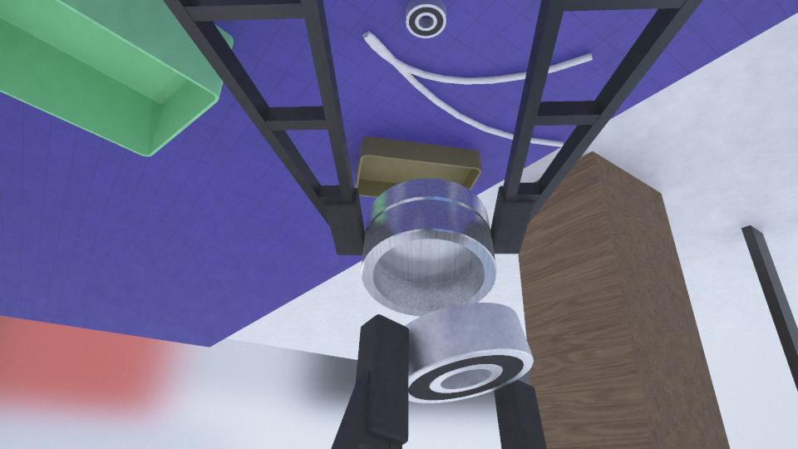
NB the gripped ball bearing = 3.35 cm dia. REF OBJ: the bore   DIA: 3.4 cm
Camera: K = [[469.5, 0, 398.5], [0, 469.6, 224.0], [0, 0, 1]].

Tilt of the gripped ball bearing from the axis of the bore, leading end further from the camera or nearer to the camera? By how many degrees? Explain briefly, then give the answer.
Leading end at (454, 334)
10 mm back along its center line: (464, 372)
If it were straight, that would be at (456, 370)
The difference has a component of 3.7 px further from the camera
At about 2.08 px/mm, that's 3.7 / 2.08 = 1.8 mm
Its tail end leans asin(1.8 / 10) = 10° that way, so its leading end points nearer to the camera
Answer: 10° nearer
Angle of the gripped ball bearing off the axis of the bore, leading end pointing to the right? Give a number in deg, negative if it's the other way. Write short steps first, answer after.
Leading end at (454, 334)
10 mm back along its center line: (464, 372)
If it were straight, that would be at (456, 370)
The difference has a component of 7.6 px to the right
At about 4.16 px/mm, that's 7.6 / 4.16 = 1.8 mm
Its tail end leans asin(1.8 / 10) = 10° that way, so its leading end points to the left
Answer: -10
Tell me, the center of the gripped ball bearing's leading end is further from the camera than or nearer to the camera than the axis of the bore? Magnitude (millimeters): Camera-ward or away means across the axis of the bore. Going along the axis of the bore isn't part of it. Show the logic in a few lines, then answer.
Leading end at (454, 334), bore at (428, 277)
Gap along the axis ≈ 24.6 mm
Pushed straight in, it lands at (448, 262)
Its miss has a component of 14.5 px nearer to the camera
Scale that way ≈ 2.18 px/mm
Offset = 14.5 / 2.18 = 6.7 mm
Answer: 6.7 mm nearer
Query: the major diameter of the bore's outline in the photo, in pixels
112
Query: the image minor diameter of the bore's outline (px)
72
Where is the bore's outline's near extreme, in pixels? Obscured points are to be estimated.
(425, 239)
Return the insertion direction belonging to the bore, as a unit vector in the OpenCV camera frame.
[0.02, -0.69, 0.72]
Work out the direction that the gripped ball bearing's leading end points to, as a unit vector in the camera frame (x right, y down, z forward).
[-0.18, -0.79, 0.59]
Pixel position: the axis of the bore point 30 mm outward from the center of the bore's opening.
(431, 367)
